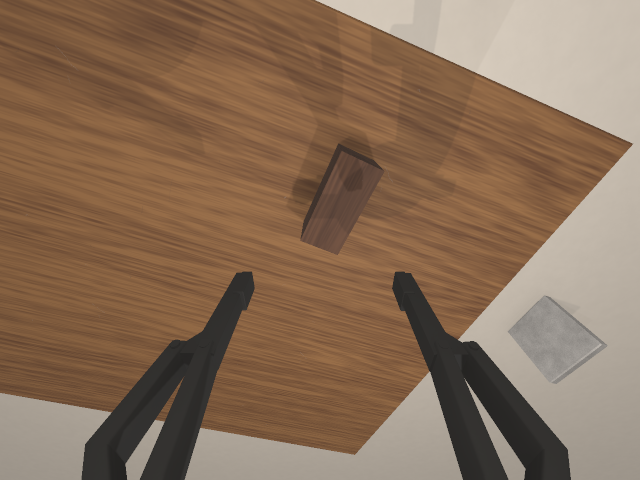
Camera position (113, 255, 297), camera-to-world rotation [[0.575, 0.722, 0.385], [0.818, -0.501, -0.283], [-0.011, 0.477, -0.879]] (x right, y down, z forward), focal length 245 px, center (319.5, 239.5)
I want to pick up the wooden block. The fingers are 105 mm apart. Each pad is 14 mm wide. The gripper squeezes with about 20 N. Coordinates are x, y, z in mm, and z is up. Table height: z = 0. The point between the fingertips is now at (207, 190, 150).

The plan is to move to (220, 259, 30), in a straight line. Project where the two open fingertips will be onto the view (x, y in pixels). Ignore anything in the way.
(333, 193) and (427, 193)

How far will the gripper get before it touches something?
About 111 mm

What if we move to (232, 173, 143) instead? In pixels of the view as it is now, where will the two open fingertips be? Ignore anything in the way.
(260, 304) and (386, 305)

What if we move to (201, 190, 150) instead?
(248, 274) and (389, 275)

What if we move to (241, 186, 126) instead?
(282, 291) and (399, 291)

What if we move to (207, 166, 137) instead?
(235, 284) and (362, 284)
